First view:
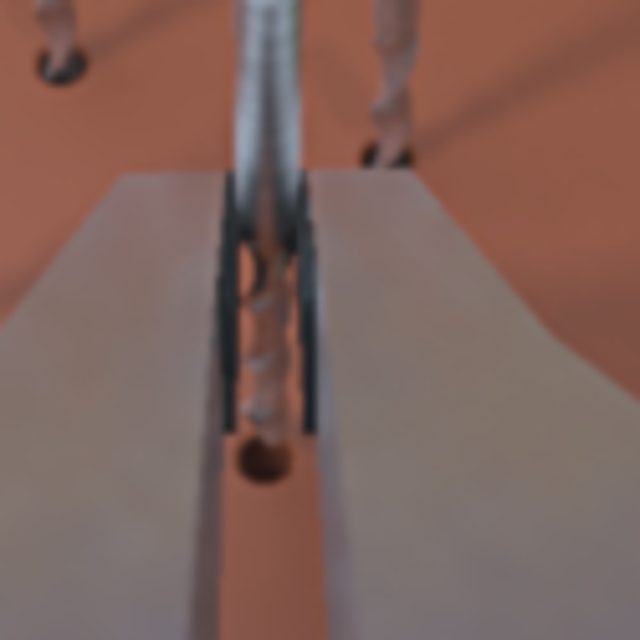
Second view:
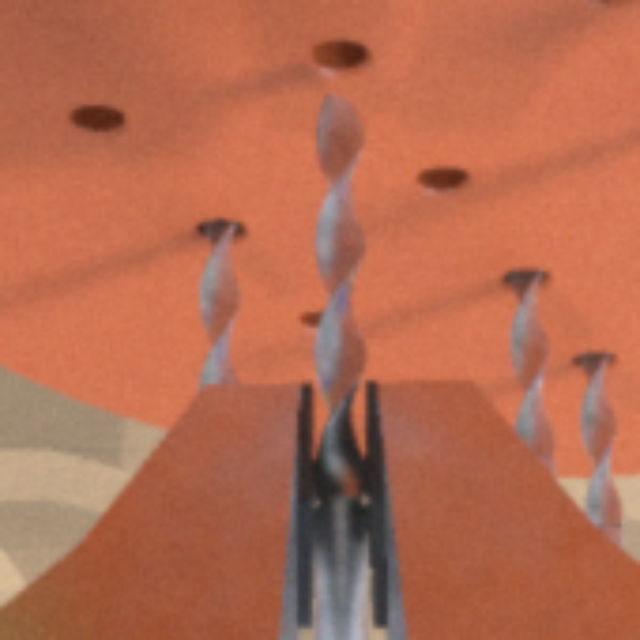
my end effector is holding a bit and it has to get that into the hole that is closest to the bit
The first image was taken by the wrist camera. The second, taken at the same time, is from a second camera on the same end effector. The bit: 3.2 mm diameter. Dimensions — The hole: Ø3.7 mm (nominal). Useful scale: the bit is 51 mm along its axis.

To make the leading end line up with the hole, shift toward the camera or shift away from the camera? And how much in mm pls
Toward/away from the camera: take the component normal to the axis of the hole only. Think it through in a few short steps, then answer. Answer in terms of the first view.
The first view: leading end at (264, 425), hole at (265, 456)
The second view: leading end at (340, 106), hole at (339, 58)
Let g be the gap along the axis, d the offset away from the first view's camera, and s the offset to the right in the first view
s ≈ 0.0 mm
In the first view it looks 2.0 mm out along the axis: 0.46 g + 0.89 d = 2.0
In the second view it looks 3.0 mm out along the axis: 0.85 g + 0.53 d = 3.0
Solving: g = 3.1 mm, d = 0.6 mm
Final answer: Toward, 0.6 mm

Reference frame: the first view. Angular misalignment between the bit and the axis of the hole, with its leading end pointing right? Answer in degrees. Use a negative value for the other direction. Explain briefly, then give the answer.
Leading end at (264, 425)
30 mm back along its center line: (267, 201)
If it were straight, that would be at (258, 155)
The difference has a component of 7.5 px right
At about 19.18 px/mm, that's 7.5 / 19.18 = 0.4 mm
Its tail end leans asin(0.4 / 30) = 1° that way, so its leading end points left
Final answer: -1

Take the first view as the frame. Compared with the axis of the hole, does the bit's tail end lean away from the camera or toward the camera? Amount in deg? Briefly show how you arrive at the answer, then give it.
Leading end at (264, 425)
30 mm back along its center line: (267, 201)
If it were straight, that would be at (258, 155)
The difference has a component of 44.6 px toward the camera
At about 15.78 px/mm, that's 44.6 / 15.78 = 2.8 mm
Its tail end leans asin(2.8 / 30) = 5° that way, so its leading end points away from the camera
Final answer: Toward, 5 deg

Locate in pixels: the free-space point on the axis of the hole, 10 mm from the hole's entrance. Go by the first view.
(263, 382)

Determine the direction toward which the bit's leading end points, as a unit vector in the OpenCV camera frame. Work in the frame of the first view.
[-0.01, 0.46, 0.89]

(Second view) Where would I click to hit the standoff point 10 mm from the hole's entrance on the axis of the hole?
(341, 197)

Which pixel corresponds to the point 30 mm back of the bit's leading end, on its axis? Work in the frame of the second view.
(341, 538)

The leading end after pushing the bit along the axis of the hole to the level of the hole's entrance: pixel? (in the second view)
(339, 64)

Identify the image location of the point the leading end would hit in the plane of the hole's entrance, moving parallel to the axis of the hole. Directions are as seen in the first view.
(264, 448)
